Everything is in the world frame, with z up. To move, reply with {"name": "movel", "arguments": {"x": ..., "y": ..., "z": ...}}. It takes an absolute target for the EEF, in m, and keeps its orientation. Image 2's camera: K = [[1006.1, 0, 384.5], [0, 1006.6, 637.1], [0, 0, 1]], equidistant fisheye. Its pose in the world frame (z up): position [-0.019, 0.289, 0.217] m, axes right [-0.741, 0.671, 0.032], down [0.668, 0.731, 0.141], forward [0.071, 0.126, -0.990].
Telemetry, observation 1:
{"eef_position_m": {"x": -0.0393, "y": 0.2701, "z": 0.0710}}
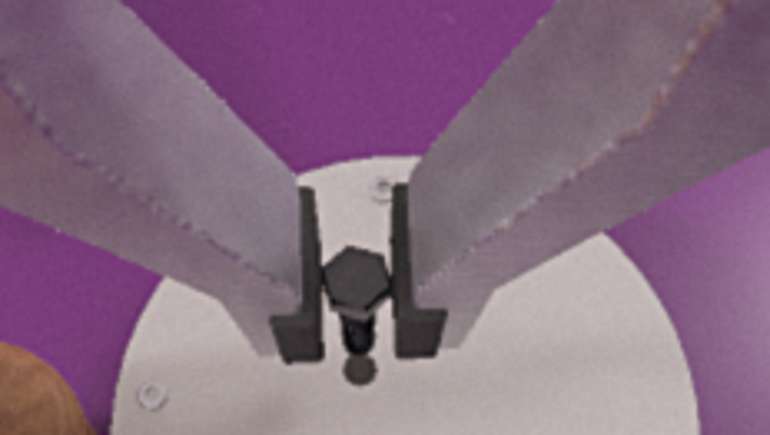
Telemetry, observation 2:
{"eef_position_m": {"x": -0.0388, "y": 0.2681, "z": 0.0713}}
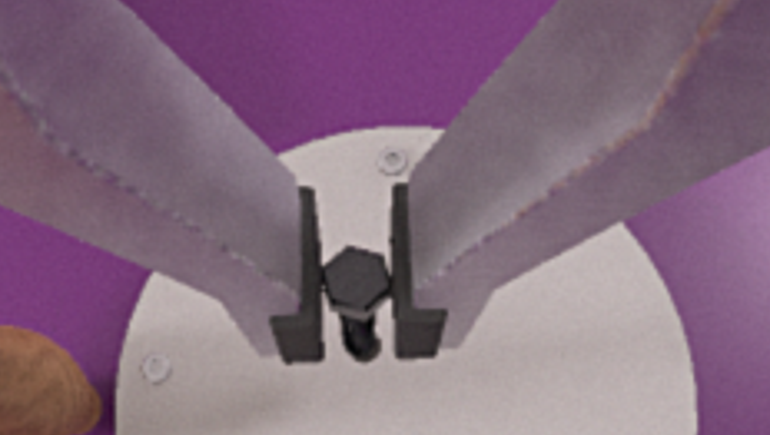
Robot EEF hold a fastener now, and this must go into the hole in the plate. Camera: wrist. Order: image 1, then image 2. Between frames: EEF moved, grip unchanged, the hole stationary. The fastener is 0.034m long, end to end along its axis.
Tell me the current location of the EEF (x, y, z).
{"x": -0.0388, "y": 0.2681, "z": 0.0713}
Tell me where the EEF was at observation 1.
{"x": -0.0393, "y": 0.2701, "z": 0.0710}
